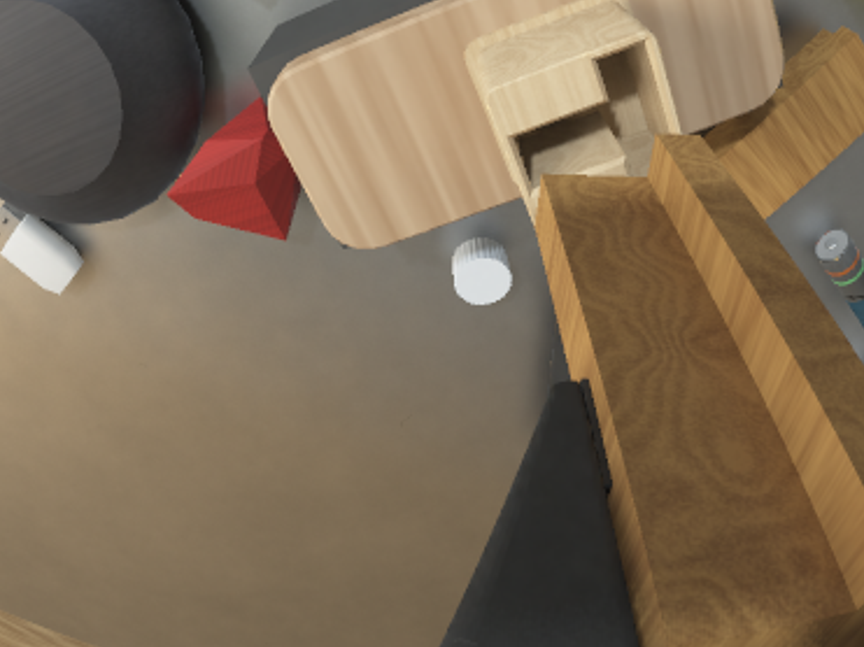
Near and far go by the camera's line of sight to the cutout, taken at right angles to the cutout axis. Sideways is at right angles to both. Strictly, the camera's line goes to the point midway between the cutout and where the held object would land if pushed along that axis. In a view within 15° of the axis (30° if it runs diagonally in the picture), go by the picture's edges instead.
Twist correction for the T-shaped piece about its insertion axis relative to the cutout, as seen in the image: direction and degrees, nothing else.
counterclockwise 24°
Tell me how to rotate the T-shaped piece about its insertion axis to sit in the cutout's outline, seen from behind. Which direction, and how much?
Counterclockwise, 24 degrees
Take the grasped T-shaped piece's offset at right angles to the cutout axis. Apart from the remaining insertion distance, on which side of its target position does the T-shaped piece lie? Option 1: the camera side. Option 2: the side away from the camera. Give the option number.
2
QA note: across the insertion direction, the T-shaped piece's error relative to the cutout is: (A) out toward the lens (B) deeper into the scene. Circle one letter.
B
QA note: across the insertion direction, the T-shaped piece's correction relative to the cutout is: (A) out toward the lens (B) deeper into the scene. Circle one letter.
A
